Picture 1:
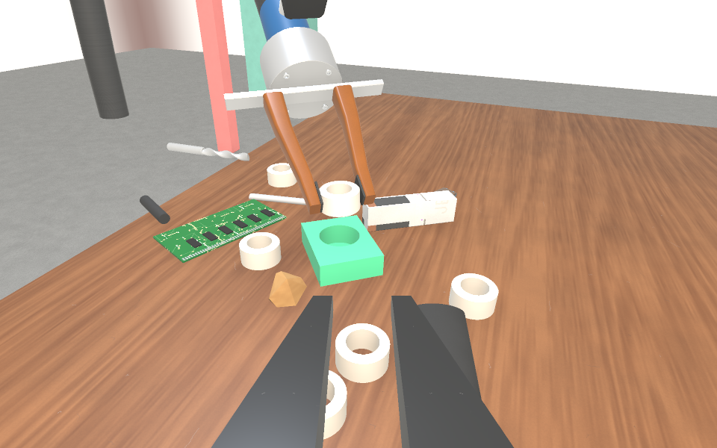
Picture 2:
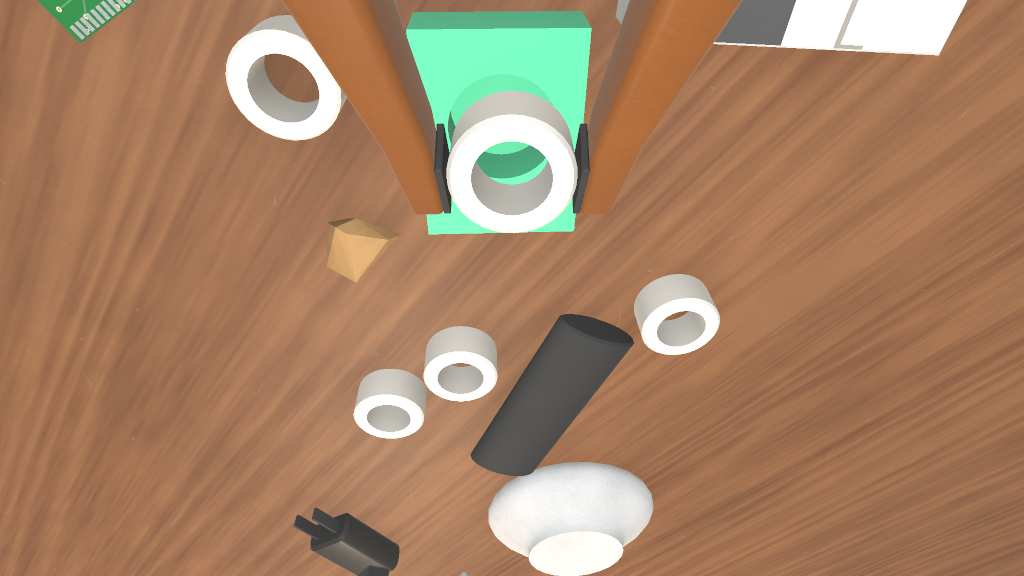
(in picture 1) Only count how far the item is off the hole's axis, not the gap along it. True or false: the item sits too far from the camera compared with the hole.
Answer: True

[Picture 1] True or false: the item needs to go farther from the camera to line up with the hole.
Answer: False

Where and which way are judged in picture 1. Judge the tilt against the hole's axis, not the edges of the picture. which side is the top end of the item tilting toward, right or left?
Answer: left

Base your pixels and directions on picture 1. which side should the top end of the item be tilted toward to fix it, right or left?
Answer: right
